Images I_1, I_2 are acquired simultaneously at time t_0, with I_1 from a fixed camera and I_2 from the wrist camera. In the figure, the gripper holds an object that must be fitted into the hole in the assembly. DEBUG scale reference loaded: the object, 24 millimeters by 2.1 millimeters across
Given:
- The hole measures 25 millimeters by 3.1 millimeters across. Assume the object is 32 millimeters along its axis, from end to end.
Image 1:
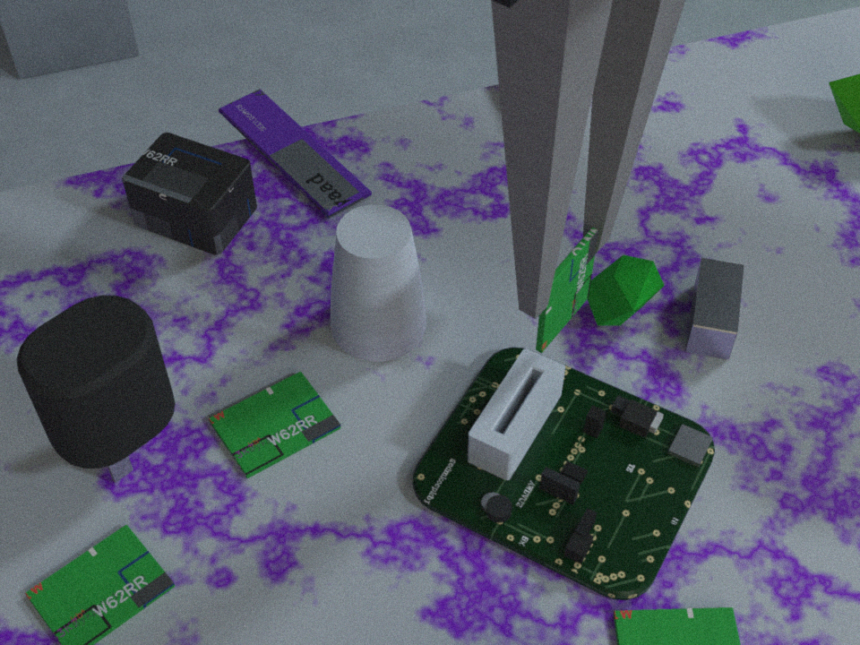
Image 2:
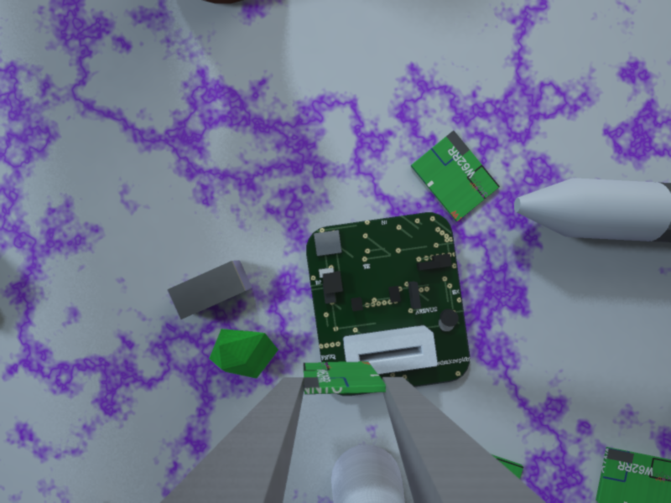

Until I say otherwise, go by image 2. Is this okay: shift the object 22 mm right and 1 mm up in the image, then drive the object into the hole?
No. Swing the object's back end 5° left and 2° down in the image, pivoting on its leading end. Twist it 8° counterclockwise, as seen from its back end. Then make that move, and push it straight in.
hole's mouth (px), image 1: (518, 399)
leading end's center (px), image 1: (562, 324)
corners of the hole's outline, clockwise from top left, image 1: (532, 367), (542, 371), (502, 433), (493, 428)
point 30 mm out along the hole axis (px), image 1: (524, 334)
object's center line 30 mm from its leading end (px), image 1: (570, 261)
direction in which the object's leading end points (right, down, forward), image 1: [0.02, 0.56, 0.83]
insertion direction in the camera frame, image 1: [0.00, 0.63, 0.77]
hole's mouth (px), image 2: (390, 354)
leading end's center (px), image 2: (336, 364)
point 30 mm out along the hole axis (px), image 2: (402, 377)
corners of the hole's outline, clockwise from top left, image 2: (359, 355), (421, 346), (422, 354), (360, 362)
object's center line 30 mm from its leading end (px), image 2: (344, 388)
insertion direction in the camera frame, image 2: [0.00, 0.00, 1.00]
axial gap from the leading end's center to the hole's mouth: 13 mm
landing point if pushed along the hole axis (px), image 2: (336, 356)
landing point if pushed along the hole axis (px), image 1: (558, 351)

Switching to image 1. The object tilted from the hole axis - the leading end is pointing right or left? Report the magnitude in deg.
0°
